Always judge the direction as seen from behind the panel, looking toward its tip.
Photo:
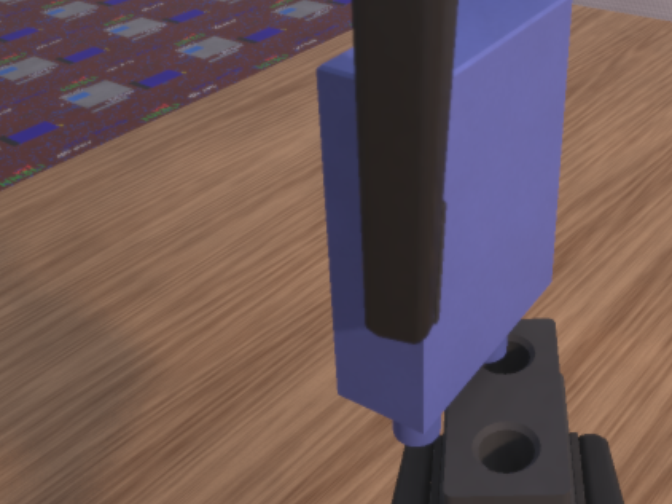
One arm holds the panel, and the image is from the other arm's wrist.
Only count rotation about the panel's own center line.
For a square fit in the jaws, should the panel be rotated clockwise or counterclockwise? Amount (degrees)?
15.6 degrees counterclockwise
